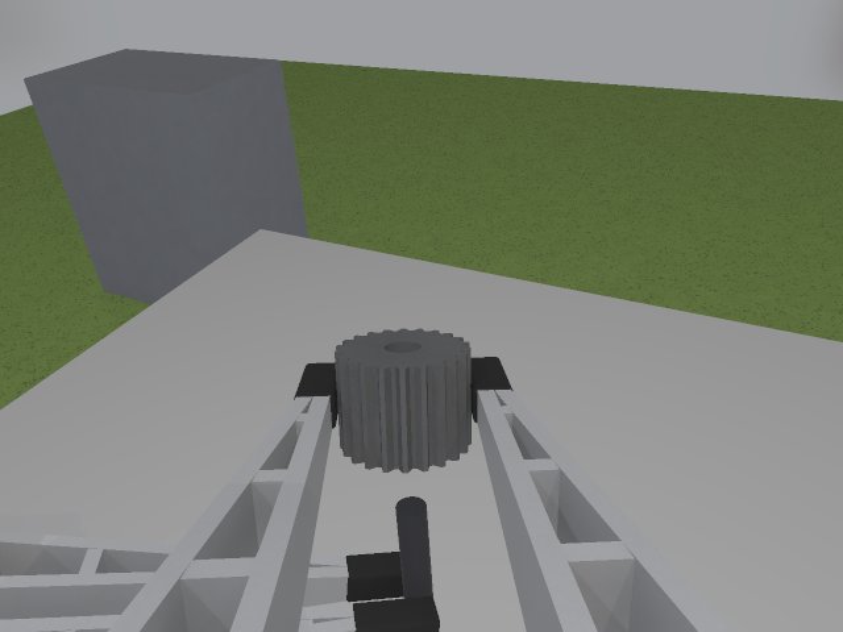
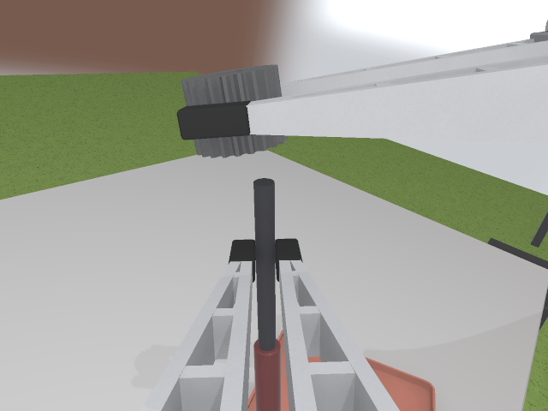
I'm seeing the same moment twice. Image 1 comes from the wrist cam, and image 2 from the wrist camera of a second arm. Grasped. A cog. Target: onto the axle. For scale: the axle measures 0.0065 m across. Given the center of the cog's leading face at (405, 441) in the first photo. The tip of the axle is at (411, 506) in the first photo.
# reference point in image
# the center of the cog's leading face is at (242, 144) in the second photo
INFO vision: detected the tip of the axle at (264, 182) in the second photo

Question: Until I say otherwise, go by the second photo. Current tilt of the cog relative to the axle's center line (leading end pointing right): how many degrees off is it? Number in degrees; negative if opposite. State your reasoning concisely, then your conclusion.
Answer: Leading end at (242, 144)
20 mm back along its center line: (230, 75)
If it were straight, that would be at (239, 75)
The difference has a component of 9.6 px left
At about 3.58 px/mm, that's 9.6 / 3.58 = 2.7 mm
Its rear end leans asin(2.7 / 20) = 8° that way, so its leading end points right
Answer: 8
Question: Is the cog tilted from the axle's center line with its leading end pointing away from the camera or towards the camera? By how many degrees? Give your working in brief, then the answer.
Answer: If it were straight, the cog would be seen about 73° from end-on
It's seen about 78° from end-on
Its rear end leans 78 - 73 = 5° away from the camera, so its leading end points towards the camera
Answer: towards, 5°
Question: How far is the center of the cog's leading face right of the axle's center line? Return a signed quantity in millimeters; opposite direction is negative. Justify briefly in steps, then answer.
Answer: Leading end at (242, 144), axle at (264, 182)
Gap along the axis ≈ 11.8 mm
Pushed straight on, it lands at (243, 181)
Its miss has a component of 20.3 px left
Scale that way ≈ 3.24 px/mm
Offset = 20.3 / 3.24 = 6.3 mm
Answer: -6.3
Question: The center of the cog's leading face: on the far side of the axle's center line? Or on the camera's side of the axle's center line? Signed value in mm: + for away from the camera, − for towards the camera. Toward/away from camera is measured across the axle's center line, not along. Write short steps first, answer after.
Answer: The second photo: leading end at (242, 144), axle at (264, 182)
The first photo: leading end at (405, 441), axle at (411, 506)
Let g be the gap along the axis, d the offset away from the second photo's camera, and s the offset to the right in the second photo
s ≈ -6.3 mm
In the second photo it looks 11.3 mm out along the axis: 0.93 g + 0.37 d + 0.01 s = 11.3
In the first photo it looks 0.1 mm across the axis (right is positive): 0.99 d + 0.16 s = 0.1
Solving: g = 11.8 mm, d = 1.1 mm
Answer: 1.1
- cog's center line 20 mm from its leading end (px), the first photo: (402, 350)
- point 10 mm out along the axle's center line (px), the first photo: (407, 466)
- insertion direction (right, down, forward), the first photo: [0.06, 0.92, 0.39]
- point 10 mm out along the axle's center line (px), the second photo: (263, 150)
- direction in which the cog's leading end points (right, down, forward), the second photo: [0.14, 0.92, 0.36]
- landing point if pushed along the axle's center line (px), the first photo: (409, 487)
